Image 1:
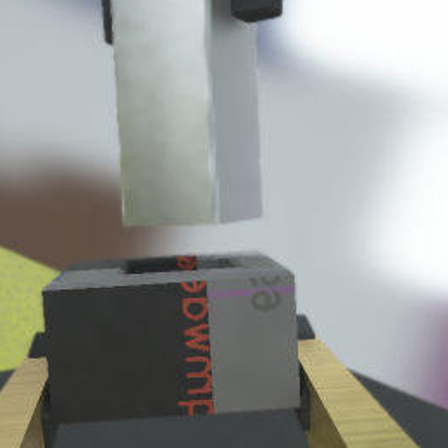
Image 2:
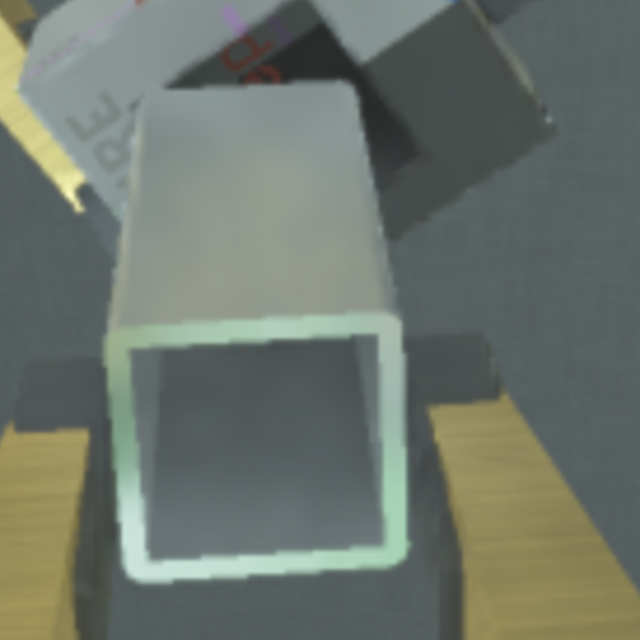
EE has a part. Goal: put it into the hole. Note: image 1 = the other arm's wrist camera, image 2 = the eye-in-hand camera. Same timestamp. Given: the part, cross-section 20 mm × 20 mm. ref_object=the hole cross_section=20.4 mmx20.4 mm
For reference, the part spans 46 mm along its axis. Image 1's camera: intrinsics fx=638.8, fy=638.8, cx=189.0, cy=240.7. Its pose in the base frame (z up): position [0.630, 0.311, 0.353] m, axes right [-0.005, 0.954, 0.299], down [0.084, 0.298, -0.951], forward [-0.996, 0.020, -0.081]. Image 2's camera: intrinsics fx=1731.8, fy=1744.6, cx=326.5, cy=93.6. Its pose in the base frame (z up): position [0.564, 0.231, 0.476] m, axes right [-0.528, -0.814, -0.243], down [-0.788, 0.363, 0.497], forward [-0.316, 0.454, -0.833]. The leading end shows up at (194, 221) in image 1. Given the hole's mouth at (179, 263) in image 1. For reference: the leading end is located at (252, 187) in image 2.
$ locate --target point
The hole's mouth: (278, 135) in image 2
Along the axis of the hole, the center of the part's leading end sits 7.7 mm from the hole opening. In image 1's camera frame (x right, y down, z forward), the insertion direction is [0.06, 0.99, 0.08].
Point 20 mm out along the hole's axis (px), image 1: (172, 156)
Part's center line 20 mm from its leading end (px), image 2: (255, 282)
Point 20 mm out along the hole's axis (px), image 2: (286, 218)
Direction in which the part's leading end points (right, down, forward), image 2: [-0.05, -0.34, 0.94]
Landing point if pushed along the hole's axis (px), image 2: (250, 156)
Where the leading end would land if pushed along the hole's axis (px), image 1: (197, 262)

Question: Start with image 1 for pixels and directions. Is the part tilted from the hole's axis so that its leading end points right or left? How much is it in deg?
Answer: 1° left

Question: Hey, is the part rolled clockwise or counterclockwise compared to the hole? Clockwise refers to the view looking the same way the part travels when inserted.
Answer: Clockwise

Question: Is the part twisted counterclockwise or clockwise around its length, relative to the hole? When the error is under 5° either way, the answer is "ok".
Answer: Clockwise

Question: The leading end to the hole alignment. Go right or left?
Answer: Left

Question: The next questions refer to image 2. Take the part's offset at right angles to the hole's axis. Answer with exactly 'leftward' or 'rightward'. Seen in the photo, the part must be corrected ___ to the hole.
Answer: rightward

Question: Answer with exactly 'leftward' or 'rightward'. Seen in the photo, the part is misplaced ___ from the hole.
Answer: leftward
